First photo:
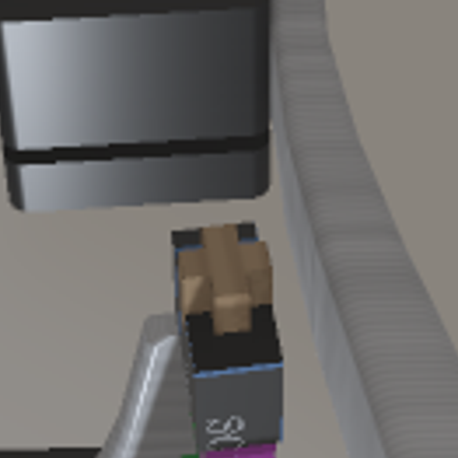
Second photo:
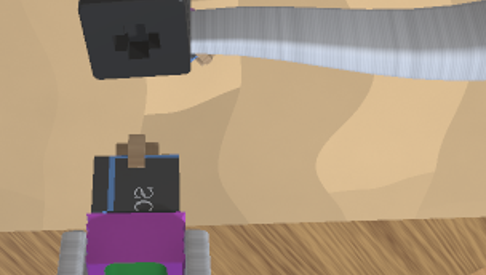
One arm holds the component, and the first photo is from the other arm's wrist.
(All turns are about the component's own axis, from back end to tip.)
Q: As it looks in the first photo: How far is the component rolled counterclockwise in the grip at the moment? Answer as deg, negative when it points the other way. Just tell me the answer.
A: -1
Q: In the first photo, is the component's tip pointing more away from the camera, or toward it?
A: toward
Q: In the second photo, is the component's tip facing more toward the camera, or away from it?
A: away
